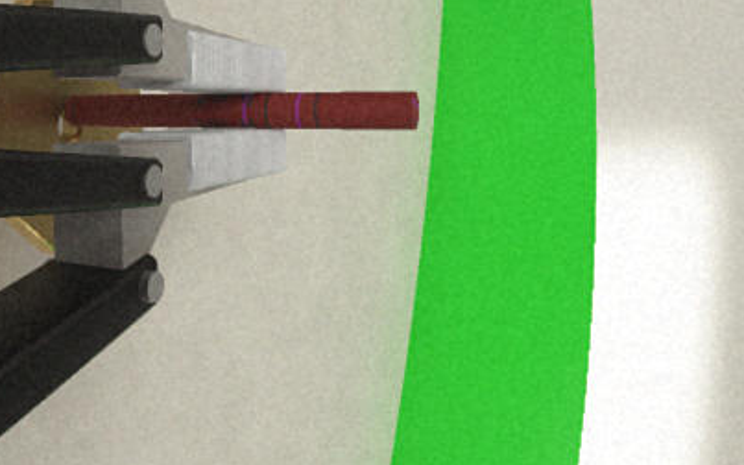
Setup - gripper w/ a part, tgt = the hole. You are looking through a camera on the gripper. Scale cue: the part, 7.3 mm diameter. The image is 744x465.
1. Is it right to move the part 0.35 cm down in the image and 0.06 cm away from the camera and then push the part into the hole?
Yes. It's already straight, so go ahead.
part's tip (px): (74, 110)
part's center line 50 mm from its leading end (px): (276, 110)
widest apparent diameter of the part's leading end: 31 px
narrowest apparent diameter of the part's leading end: 19 px
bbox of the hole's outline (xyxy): [60, 109, 80, 141]
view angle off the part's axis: 52.3 degrees
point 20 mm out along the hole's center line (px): (143, 126)
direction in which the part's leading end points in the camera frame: [-0.92, 0.00, 0.40]
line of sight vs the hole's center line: 52.1 degrees
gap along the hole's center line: 0.14 cm
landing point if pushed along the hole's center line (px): (69, 110)
